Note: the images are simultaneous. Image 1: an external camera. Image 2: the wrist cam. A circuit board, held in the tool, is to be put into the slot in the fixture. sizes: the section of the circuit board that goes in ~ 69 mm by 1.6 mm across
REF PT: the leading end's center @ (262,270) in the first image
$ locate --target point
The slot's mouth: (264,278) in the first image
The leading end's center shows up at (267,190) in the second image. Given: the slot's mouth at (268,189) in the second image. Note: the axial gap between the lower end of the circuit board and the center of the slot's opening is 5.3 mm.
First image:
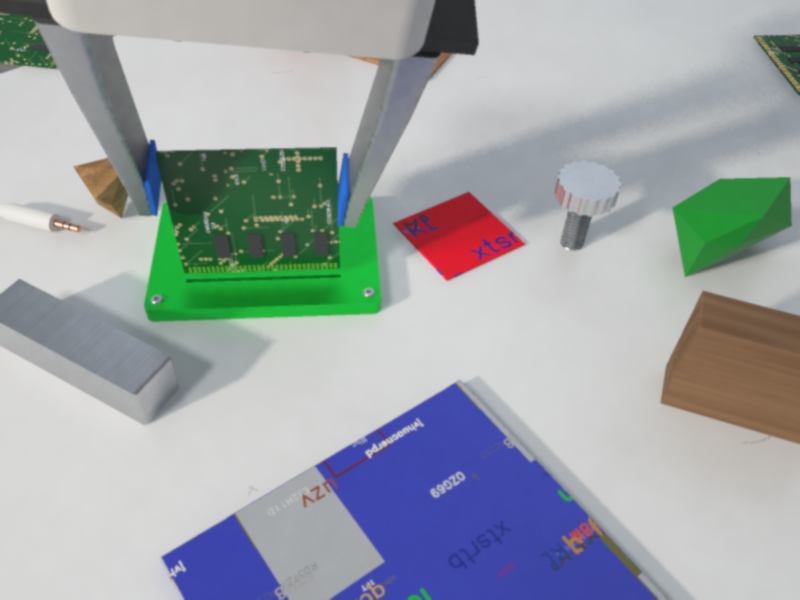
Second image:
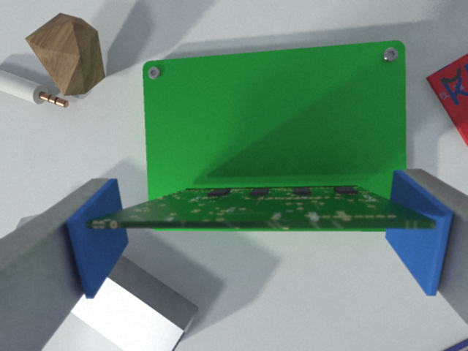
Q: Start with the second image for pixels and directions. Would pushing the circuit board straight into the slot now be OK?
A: Yes. It's lined up and straight, so slide it straight in.
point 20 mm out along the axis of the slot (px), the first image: (259,246)
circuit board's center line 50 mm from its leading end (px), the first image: (251,182)
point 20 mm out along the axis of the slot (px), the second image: (264,194)
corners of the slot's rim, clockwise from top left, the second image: (187,188), (355,185), (355,190), (187,193)
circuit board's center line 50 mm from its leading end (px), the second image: (254,211)
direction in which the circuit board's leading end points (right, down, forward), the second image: [0.16, -0.06, 0.99]
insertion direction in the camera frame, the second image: [0.16, -0.05, 0.99]
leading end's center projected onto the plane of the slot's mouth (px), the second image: (268,189)
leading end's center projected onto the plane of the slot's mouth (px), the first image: (263,278)
